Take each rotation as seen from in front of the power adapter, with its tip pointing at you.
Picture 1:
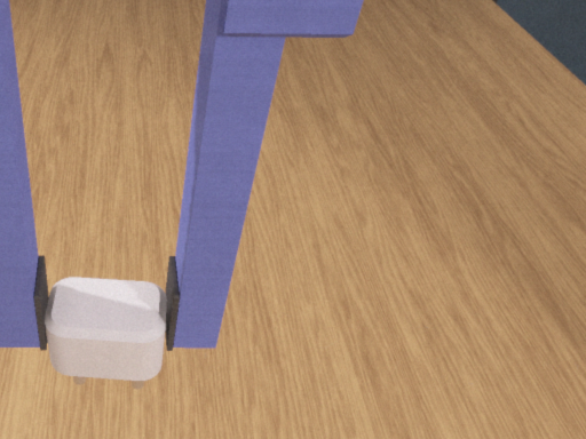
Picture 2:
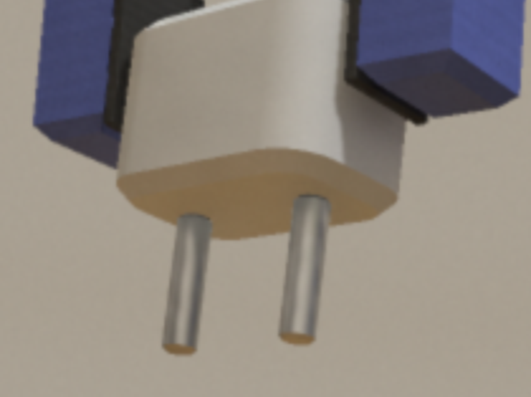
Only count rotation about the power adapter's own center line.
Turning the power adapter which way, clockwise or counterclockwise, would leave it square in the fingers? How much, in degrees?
5.7° clockwise
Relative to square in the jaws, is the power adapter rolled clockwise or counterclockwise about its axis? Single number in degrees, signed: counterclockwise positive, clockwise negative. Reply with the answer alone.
5.7
